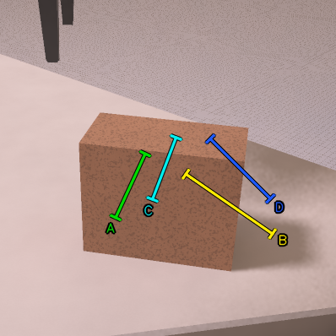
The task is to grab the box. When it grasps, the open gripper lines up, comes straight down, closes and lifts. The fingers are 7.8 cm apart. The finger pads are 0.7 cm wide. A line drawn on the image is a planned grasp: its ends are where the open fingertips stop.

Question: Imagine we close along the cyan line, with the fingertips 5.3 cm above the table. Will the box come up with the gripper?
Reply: Yes.
